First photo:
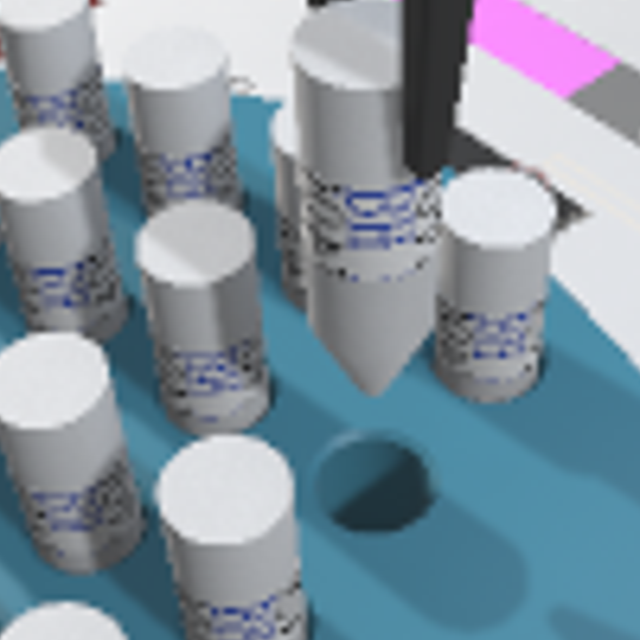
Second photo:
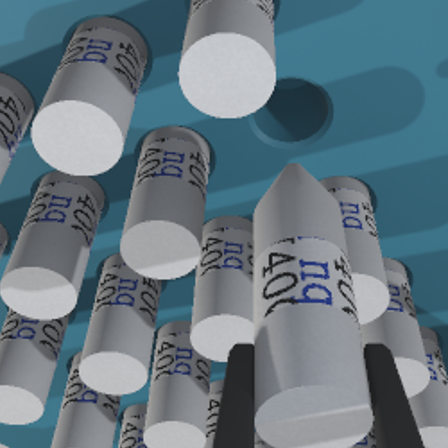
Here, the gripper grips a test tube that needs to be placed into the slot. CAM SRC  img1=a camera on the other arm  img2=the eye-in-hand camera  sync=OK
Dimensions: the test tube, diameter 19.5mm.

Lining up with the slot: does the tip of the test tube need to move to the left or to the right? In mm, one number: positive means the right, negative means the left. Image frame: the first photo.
0.0
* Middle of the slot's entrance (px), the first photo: (373, 480)
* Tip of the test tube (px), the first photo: (372, 384)
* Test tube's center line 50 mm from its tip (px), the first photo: (370, 150)
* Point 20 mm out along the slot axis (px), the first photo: (372, 408)
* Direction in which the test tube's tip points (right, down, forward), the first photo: [0.03, 0.54, 0.84]
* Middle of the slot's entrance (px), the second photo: (290, 114)
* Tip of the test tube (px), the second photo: (293, 170)
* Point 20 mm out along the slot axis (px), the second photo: (293, 157)
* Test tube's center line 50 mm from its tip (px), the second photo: (306, 332)
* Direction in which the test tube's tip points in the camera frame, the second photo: [0.00, -0.61, 0.79]
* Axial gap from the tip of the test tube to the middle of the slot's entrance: 25.8 mm
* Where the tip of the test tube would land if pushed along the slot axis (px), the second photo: (289, 113)
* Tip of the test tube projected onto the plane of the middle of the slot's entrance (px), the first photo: (373, 478)
